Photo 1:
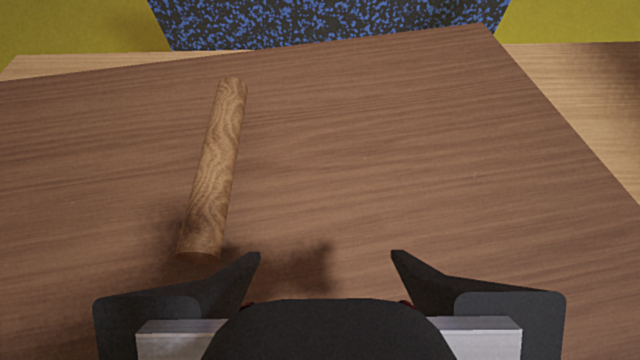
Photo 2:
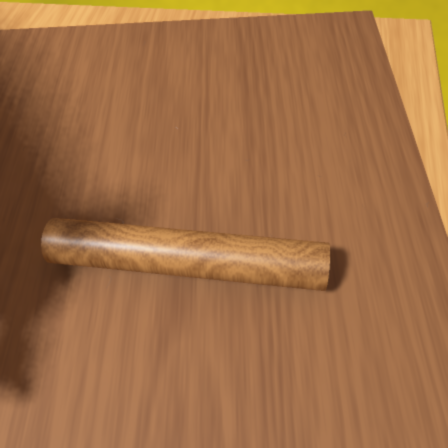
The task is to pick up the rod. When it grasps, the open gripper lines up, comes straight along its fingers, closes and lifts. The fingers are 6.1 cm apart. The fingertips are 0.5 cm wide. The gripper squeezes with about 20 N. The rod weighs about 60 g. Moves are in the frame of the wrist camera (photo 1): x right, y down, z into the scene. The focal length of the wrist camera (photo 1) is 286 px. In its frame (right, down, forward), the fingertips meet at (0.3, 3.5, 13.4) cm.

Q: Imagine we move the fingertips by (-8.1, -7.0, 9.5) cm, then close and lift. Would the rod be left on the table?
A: Yes

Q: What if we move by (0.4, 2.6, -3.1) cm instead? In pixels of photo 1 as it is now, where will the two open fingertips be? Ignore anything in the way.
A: (253, 350) and (423, 348)

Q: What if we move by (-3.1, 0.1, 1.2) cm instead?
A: (204, 250) and (323, 249)

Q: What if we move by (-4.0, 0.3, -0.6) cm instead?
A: (169, 265) and (305, 264)

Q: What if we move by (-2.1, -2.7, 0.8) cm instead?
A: (222, 196) and (344, 194)

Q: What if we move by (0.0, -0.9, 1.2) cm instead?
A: (265, 232) and (385, 230)

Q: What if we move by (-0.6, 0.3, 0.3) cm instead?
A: (249, 259) and (377, 258)

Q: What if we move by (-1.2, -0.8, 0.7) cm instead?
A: (240, 236) and (363, 234)

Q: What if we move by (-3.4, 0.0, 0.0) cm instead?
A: (189, 256) and (318, 254)
